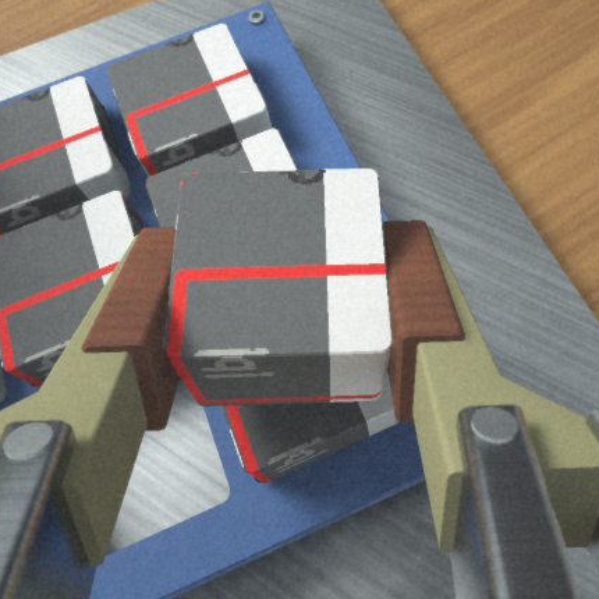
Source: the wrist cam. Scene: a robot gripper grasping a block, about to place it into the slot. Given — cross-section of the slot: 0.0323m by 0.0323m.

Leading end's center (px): [289, 318]
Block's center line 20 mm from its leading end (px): [280, 264]
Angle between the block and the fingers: 60°
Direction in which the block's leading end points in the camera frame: [0.00, 0.48, 0.88]
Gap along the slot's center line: 16.4 mm
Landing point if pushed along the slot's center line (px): [301, 347]
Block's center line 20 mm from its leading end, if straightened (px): [268, 270]

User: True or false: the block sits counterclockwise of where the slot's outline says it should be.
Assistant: False.

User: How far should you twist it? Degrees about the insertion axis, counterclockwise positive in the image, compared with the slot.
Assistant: +21

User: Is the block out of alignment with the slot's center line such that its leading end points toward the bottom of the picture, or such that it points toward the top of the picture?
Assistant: Down

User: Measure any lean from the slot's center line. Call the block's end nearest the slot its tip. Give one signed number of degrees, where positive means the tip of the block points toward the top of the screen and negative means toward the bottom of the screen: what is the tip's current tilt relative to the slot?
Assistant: -3

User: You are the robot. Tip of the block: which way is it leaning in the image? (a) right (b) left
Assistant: b

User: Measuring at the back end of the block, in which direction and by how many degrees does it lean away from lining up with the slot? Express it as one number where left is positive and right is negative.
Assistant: -5°

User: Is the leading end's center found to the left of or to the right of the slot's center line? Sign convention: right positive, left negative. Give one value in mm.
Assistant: 33.3

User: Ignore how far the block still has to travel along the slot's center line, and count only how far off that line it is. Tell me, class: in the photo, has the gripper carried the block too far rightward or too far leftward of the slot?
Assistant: It has carried it too far rightward.

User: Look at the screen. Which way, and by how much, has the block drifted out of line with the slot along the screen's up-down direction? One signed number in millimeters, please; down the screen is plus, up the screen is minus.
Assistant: -20.5 mm

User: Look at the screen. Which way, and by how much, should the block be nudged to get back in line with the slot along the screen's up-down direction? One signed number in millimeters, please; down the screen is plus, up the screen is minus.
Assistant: +20.5 mm
